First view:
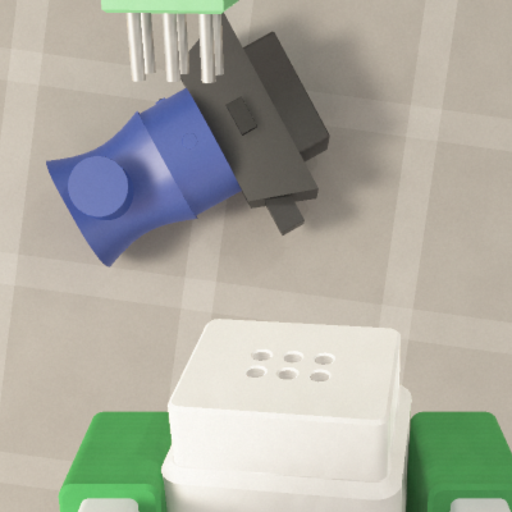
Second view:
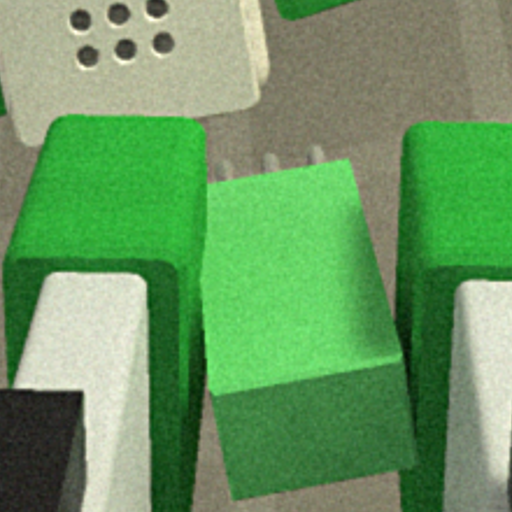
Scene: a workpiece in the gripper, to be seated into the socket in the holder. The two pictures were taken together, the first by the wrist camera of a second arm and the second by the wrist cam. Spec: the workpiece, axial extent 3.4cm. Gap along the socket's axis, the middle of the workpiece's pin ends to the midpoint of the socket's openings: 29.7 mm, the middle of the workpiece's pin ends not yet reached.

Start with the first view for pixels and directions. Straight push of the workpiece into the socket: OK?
Not yet. Swing the workpiece's rear end 3 degrees nearer to the camera, pivoting on its tip. Shift the workpiece 10 mm to the right and 7 mm nearer to the camera. Then guide it straight in.
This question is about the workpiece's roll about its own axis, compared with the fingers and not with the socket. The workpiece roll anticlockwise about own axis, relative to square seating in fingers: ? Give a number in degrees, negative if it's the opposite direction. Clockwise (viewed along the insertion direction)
10
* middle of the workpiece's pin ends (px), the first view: [178, 76]
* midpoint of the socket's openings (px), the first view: [290, 365]
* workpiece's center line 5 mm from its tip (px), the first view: [174, 23]
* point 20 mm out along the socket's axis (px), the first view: [283, 191]
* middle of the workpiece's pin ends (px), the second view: [272, 181]
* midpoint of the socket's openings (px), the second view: [122, 33]
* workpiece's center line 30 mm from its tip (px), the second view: [309, 392]
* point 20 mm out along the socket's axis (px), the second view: [120, 106]
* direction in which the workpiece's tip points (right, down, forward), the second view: [-0.09, -0.36, 0.93]
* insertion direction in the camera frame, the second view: [-0.09, -0.31, 0.95]
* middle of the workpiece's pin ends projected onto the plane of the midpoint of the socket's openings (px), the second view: [248, 60]
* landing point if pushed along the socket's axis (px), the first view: [202, 338]
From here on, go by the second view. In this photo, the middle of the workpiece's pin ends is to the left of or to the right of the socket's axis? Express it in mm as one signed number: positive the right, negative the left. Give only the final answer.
11
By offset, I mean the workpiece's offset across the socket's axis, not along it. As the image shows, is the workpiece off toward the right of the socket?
Yes
